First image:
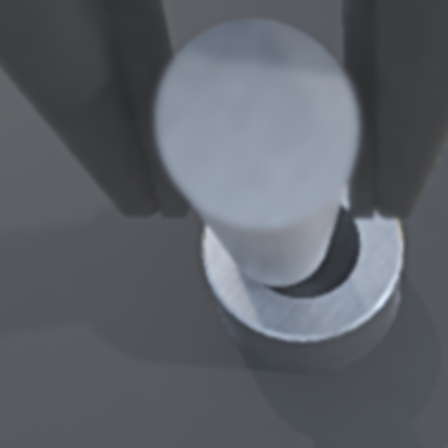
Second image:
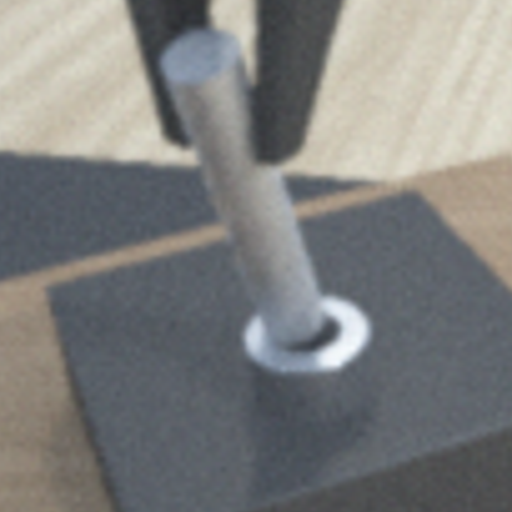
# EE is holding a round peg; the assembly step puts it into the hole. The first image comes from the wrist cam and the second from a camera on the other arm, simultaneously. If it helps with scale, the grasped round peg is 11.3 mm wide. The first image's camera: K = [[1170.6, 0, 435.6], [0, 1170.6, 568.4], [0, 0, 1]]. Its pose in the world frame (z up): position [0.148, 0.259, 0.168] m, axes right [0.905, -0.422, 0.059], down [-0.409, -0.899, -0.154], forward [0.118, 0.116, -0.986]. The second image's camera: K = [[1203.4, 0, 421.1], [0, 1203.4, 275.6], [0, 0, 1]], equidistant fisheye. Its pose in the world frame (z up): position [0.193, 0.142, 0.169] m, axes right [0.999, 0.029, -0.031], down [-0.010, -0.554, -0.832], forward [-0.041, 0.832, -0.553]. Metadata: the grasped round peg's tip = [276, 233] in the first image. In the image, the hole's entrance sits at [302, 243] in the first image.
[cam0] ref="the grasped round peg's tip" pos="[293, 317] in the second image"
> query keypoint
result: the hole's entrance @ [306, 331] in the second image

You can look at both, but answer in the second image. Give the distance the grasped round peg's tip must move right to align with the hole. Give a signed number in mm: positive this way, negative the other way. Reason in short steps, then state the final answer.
Tip at [293, 317], hole at [306, 331]
Gap along the axis ≈ 2.1 mm
Pushed straight in, it lands at [294, 327]
Its miss has a component of 11.8 px left
Scale that way ≈ 5.61 px/mm
Offset = 11.8 / 5.61 = 2.1 mm
Answer: 2.1
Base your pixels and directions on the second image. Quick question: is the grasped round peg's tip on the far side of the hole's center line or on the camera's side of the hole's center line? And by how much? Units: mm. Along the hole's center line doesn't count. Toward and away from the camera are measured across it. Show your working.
The second image: tip at [293, 317], hole at [306, 331]
The first image: tip at [276, 233], hole at [302, 243]
Let g be the gap along the axis, d the offset away from the second image's camera, and s the offset to the right in the second image
s ≈ -2.1 mm
In the second image it looks 2.7 mm out along the axis: 0.81 g + 0.59 d = 2.7
In the first image it looks 1.4 mm out along the axis: 0.41 g + 0.81 d + 0.42 s = 1.4
Solving: g = 2.0 mm, d = 1.8 mm
Answer: Far side, 1.8 mm
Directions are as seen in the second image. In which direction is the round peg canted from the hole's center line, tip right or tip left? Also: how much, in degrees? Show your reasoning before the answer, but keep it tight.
Tip at [293, 317]
50 mm back along its center line: [223, 120]
If it were straight, that would be at [265, 57]
The difference has a component of 46.4 px left
At about 6.6 px/mm, that's 46.4 / 6.6 = 7.0 mm
Its top leans asin(7.0 / 50) = 8° that way, so its tip points right
Answer: Right, 8 degrees
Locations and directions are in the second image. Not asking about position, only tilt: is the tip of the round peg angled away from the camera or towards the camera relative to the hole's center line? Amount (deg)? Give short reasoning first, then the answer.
If it were straight, the round peg would be seen about 55° from end-on
It's seen about 38° from end-on
Its top leans 55 - 38 = 17° towards the camera, so its tip points away from the camera
Answer: Away, 17 degrees
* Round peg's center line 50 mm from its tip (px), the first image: [264, 161]
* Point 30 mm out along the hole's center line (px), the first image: [283, 93]
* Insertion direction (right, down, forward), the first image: [-0.06, 0.15, 0.99]
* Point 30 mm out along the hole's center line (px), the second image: [291, 183]
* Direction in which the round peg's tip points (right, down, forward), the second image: [0.12, 0.60, 0.79]
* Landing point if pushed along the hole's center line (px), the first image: [278, 241]
